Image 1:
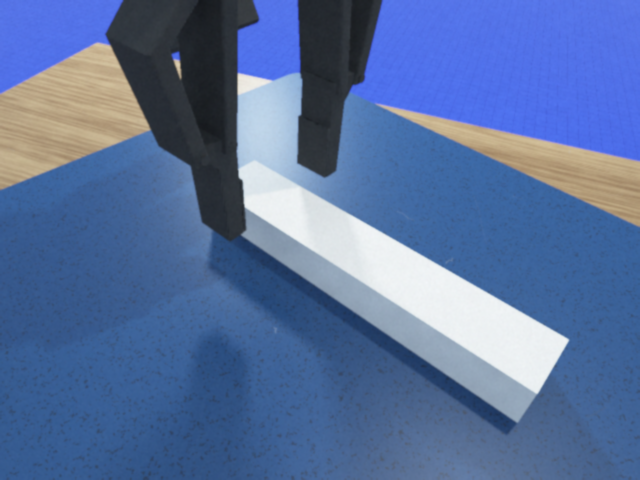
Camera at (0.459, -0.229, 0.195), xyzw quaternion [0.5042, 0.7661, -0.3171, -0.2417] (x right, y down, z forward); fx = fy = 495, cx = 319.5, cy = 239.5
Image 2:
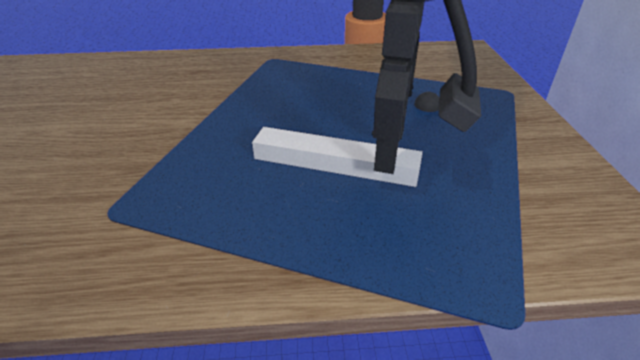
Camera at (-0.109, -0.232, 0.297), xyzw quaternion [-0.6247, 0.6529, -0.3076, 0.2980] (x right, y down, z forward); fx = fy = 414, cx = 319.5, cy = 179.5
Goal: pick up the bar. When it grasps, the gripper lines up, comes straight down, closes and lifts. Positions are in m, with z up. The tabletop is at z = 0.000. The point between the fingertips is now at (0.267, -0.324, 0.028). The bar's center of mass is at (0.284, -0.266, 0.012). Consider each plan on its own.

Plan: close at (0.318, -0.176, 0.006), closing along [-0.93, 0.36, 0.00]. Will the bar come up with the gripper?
Yes.

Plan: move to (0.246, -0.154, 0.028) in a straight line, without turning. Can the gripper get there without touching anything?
Yes.

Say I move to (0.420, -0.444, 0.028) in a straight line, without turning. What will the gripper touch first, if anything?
Nothing

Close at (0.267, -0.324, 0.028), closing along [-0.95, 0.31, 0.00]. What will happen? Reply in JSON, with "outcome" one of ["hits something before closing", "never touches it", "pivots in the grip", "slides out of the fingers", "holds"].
{"outcome": "never touches it"}

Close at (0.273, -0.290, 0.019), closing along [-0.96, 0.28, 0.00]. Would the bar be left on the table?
No

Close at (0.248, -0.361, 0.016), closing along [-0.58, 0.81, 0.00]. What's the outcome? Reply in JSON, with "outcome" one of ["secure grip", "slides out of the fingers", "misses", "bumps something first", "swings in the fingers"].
{"outcome": "slides out of the fingers"}

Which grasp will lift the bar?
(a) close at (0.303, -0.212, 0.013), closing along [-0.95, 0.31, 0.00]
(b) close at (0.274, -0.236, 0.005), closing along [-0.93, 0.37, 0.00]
(a)

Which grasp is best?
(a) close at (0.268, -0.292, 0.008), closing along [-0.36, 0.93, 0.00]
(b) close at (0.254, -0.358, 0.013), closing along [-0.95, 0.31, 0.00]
(b)

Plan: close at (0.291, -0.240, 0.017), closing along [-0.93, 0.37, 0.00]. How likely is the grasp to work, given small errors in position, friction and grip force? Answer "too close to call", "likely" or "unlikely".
likely
